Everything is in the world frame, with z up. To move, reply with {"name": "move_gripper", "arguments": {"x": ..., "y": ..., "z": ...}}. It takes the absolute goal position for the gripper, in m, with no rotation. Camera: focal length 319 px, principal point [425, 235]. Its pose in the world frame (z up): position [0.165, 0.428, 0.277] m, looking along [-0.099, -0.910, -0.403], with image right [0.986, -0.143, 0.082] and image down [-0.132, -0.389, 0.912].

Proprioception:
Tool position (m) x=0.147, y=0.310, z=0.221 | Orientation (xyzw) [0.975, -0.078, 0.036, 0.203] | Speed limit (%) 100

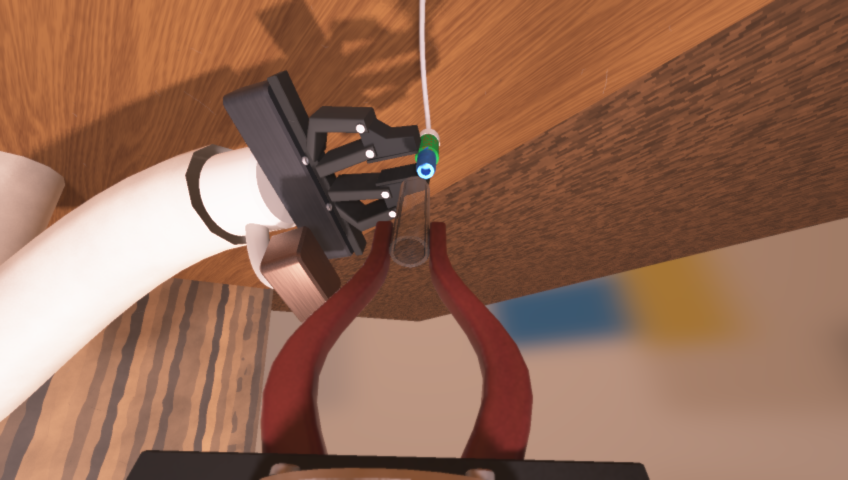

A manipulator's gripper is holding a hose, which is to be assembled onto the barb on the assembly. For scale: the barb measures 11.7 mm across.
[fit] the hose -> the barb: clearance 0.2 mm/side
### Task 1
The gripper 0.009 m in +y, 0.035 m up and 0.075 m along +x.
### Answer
{"name": "move_gripper", "arguments": {"x": 0.222, "y": 0.319, "z": 0.256}}
